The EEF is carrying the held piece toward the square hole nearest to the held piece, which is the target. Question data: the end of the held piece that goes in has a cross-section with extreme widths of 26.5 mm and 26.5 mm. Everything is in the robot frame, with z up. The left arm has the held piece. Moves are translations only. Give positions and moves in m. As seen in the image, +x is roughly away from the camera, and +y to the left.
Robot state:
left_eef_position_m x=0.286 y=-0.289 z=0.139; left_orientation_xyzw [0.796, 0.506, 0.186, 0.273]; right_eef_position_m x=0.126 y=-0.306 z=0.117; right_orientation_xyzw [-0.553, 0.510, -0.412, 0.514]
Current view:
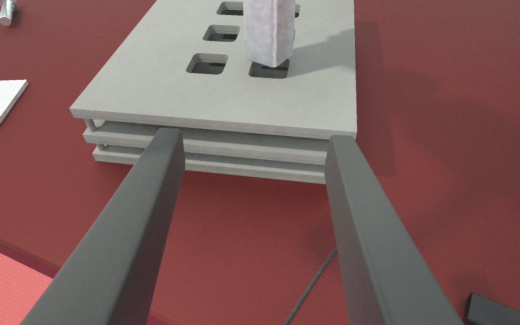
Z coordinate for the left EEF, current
0.139
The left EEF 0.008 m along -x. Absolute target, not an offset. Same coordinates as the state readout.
x=0.278 y=-0.289 z=0.139
